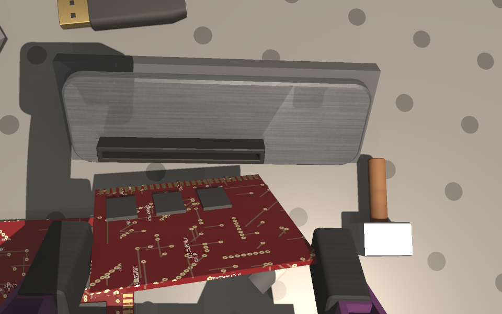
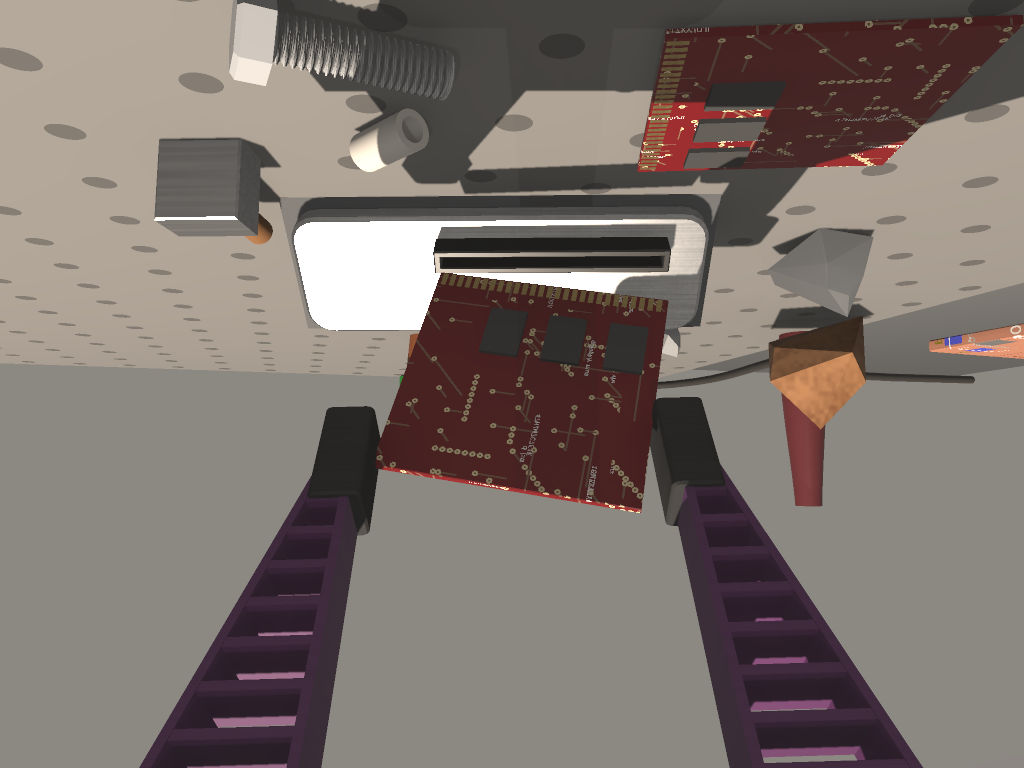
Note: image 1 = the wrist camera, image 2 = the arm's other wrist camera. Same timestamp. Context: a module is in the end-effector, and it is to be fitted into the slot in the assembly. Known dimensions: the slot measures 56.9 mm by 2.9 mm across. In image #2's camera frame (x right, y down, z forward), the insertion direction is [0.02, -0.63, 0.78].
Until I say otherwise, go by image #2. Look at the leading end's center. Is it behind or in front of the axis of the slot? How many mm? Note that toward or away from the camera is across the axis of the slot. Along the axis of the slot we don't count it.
in front, 1 mm

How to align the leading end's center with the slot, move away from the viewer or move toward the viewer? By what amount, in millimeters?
away, 1 mm
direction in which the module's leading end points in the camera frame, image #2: [0.21, -0.80, 0.57]

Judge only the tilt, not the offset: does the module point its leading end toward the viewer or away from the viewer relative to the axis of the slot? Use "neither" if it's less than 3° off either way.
toward

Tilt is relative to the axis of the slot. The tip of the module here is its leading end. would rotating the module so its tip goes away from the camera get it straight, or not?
yes
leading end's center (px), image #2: (552, 287)
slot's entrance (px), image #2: (551, 262)
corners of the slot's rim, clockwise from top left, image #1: (101, 152), (260, 154), (259, 160), (102, 158)
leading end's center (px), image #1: (180, 183)

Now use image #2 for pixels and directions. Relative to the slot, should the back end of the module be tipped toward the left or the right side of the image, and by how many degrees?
Toward the right side, 12 degrees

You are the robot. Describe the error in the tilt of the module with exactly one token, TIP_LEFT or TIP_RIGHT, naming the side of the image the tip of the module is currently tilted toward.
TIP_RIGHT
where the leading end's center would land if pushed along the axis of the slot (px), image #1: (182, 159)
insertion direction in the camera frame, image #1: [-0.06, -0.59, 0.80]
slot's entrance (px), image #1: (182, 156)
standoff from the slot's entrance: 14 mm
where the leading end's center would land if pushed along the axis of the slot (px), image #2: (551, 258)
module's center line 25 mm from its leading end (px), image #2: (532, 370)
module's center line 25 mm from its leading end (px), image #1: (192, 218)
